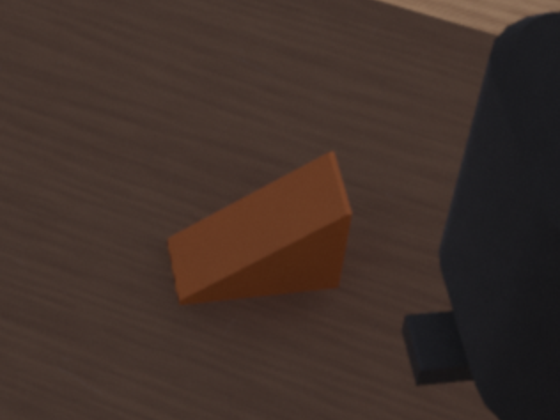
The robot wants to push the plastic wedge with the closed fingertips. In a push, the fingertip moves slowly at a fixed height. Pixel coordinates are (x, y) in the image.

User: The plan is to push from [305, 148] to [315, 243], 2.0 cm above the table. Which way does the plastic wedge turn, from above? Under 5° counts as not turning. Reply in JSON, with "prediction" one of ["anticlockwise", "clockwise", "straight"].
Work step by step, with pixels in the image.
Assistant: In the image, it goes mostly down.
The center of mass is at [278, 238]. Projected to the push's height, it's at [279, 230].
The push's line passes right of the center of mass.
Pushing down, right of the center of mass, turns it clockwise.
Answer: {"prediction": "clockwise"}
